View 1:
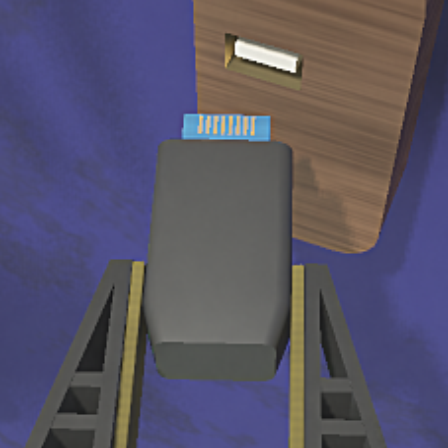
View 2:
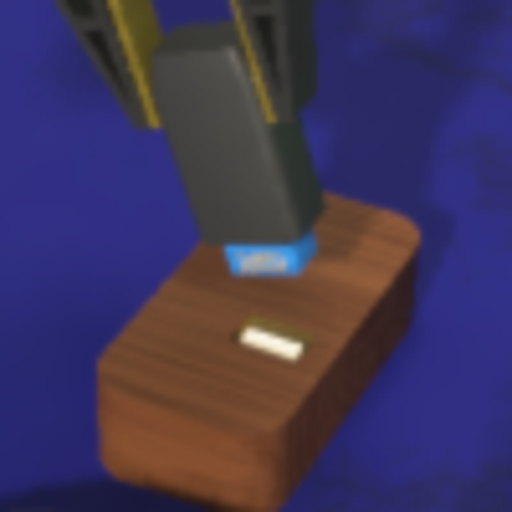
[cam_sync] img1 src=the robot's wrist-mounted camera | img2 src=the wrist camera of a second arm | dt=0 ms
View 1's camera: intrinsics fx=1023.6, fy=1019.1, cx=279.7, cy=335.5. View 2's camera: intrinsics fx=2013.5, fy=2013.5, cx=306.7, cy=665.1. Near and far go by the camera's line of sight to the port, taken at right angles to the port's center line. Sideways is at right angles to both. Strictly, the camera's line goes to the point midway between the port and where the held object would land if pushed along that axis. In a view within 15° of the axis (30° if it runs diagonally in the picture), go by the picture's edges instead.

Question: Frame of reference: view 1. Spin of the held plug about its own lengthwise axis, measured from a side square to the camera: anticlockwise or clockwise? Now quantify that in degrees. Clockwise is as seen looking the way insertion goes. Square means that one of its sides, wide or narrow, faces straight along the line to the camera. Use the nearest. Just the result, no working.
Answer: 3.4° anticlockwise

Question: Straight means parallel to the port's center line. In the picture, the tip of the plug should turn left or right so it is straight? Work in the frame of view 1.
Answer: right

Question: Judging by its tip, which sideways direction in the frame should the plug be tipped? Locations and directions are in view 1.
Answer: Right

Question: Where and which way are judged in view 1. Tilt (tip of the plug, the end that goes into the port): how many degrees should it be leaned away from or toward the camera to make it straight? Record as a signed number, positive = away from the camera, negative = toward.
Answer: -7.0°

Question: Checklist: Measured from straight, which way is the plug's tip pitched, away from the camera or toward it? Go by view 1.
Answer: The tip is pitched 7.0° away from the camera.
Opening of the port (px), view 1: (263, 62)
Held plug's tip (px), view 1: (228, 131)
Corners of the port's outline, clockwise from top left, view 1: (224, 32), (303, 55), (300, 91), (225, 68)
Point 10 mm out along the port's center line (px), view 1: (240, 107)
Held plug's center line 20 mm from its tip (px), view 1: (222, 240)
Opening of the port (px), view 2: (273, 337)
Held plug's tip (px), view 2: (275, 262)
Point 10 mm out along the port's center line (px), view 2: (275, 288)
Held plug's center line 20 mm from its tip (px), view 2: (241, 152)
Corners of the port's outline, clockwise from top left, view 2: (249, 313), (317, 335), (298, 360), (229, 338)
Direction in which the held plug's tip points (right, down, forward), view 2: [0.26, 0.74, 0.62]
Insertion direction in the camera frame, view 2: [-0.04, 0.68, 0.73]
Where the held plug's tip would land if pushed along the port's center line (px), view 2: (273, 336)
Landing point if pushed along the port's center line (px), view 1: (263, 62)
